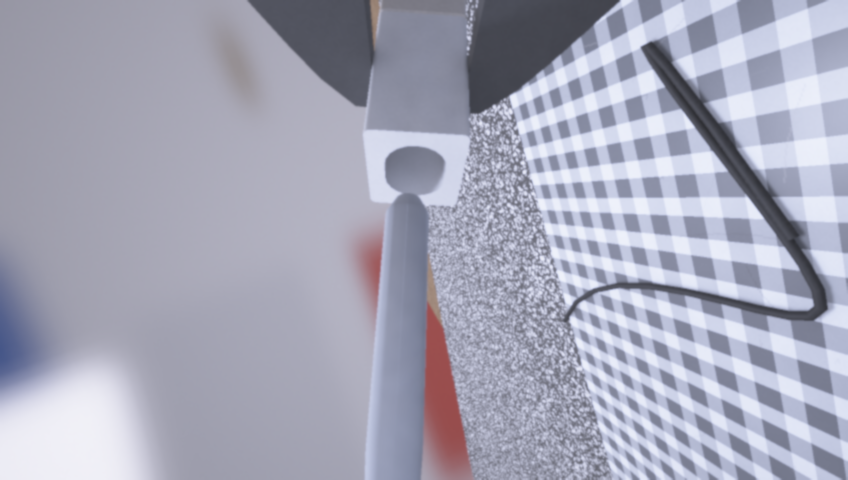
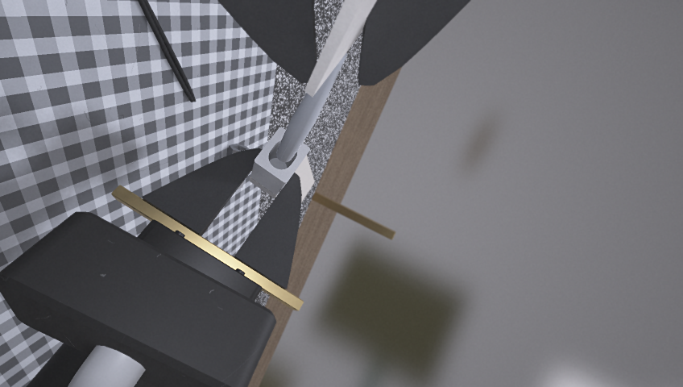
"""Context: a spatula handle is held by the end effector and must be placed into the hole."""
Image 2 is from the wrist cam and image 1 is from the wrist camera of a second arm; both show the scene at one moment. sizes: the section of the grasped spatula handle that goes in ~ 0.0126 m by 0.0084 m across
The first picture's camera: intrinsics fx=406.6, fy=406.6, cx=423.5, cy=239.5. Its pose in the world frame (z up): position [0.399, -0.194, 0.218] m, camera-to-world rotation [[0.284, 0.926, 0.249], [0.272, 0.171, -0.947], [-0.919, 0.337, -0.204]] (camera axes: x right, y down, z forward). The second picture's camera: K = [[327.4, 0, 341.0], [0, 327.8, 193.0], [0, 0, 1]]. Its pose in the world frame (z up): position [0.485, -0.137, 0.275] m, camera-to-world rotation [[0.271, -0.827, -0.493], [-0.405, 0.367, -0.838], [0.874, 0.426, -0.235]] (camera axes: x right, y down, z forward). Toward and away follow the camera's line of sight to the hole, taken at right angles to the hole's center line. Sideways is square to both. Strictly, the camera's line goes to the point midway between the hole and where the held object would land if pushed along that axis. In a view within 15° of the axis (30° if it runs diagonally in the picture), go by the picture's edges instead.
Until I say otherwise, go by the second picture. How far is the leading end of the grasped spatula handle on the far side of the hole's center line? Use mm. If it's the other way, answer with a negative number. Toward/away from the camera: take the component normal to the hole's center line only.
-1.8
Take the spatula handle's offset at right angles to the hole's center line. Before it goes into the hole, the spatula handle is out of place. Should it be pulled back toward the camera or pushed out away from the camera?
Pushed out
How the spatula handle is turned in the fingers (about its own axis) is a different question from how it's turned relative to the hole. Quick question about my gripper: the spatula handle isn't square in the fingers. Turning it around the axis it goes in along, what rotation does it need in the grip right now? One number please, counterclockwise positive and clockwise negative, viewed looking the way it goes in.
30.6°
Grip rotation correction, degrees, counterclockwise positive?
+30.6°
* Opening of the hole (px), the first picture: (415, 172)
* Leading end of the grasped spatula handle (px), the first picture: (408, 203)
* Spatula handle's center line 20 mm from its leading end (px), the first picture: (403, 297)
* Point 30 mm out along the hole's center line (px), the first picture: (408, 306)
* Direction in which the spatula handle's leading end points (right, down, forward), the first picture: [0.03, -0.88, 0.47]
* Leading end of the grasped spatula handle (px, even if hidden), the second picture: (285, 153)
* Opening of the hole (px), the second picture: (283, 154)
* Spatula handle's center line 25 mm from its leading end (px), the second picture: (294, 136)
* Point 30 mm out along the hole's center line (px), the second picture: (293, 135)
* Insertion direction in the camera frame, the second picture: [-0.32, 0.18, 0.93]
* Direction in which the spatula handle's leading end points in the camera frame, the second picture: [-0.32, 0.18, 0.93]
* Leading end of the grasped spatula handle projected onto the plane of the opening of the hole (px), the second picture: (283, 158)
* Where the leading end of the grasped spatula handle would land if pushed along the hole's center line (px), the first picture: (410, 167)
